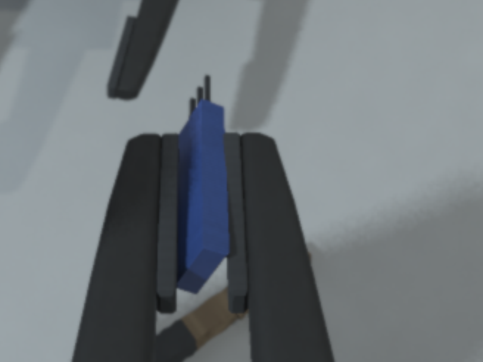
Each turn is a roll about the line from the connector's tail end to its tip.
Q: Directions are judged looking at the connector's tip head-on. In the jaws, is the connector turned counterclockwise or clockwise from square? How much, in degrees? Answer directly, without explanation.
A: counterclockwise, 26.5°
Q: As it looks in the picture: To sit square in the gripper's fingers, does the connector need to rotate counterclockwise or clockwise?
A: counterclockwise
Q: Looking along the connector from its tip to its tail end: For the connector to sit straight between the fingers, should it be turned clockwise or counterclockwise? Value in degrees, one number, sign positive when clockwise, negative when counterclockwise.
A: 26.5
